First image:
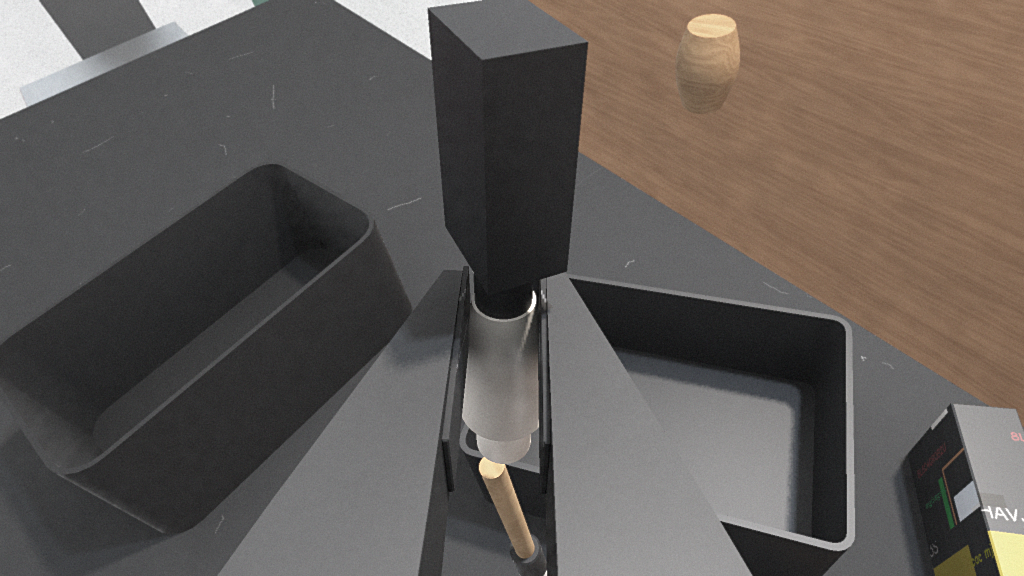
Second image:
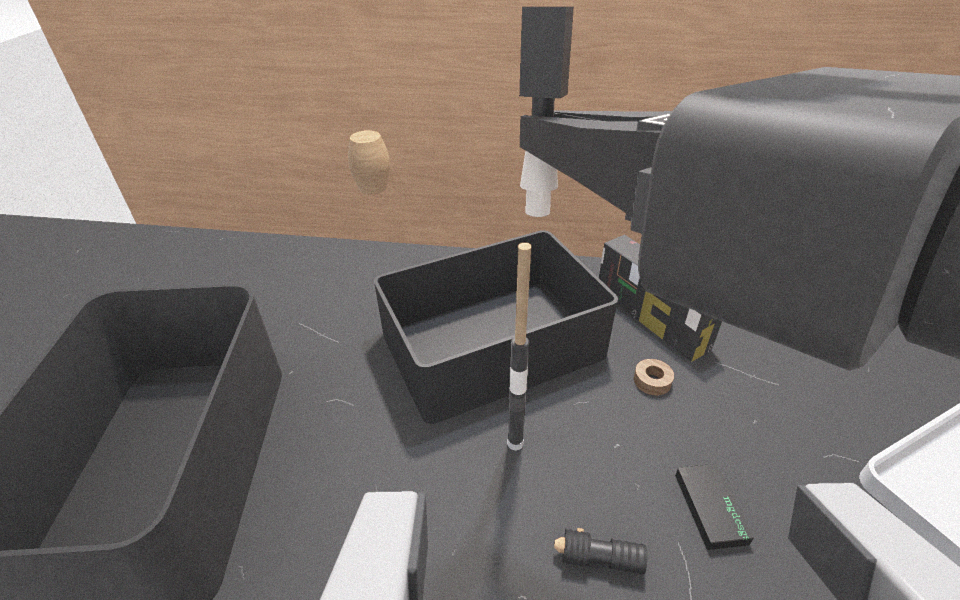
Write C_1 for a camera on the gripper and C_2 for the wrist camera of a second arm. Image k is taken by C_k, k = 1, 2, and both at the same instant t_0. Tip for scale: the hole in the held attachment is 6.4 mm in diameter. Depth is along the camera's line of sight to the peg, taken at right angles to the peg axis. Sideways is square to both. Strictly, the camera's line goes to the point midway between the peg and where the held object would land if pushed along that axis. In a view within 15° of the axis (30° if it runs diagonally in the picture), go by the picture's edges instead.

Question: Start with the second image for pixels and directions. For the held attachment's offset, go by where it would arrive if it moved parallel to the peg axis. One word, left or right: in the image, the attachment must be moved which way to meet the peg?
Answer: left

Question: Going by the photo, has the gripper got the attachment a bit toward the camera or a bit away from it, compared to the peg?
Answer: A bit away from the camera, 3 mm.

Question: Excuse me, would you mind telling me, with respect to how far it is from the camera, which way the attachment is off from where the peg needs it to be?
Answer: Too far from the camera

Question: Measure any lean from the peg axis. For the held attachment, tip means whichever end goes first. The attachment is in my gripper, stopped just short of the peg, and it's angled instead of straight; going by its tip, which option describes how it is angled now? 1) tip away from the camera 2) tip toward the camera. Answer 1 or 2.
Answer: 2
